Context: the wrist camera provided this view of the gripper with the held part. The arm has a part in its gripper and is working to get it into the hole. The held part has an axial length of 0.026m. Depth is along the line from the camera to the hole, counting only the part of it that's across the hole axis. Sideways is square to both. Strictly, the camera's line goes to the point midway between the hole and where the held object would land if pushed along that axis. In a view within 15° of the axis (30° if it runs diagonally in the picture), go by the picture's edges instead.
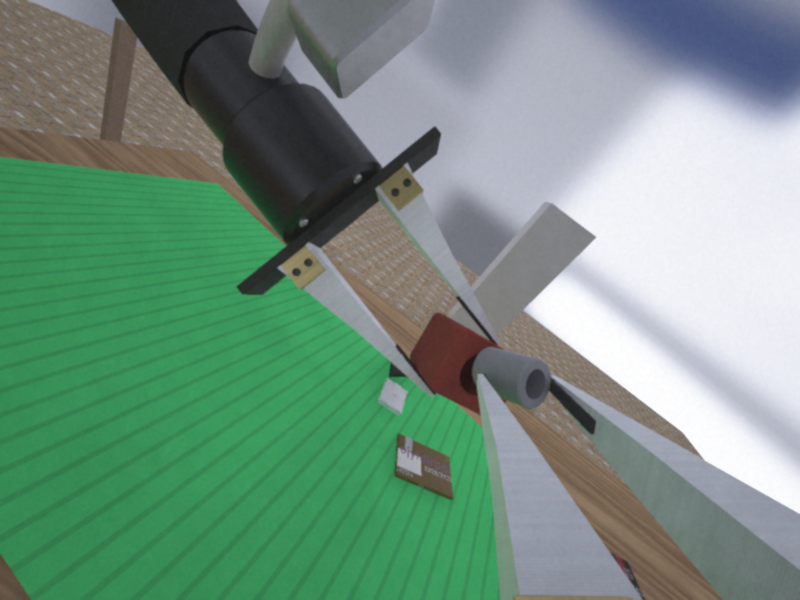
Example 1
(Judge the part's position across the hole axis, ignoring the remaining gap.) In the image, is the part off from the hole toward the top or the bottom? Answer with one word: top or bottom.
top

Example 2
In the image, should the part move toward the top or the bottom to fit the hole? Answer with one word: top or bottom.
bottom

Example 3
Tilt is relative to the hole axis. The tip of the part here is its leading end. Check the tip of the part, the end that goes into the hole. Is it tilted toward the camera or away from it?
Toward the camera

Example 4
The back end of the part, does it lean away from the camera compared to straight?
Yes

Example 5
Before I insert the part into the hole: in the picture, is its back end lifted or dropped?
Lifted
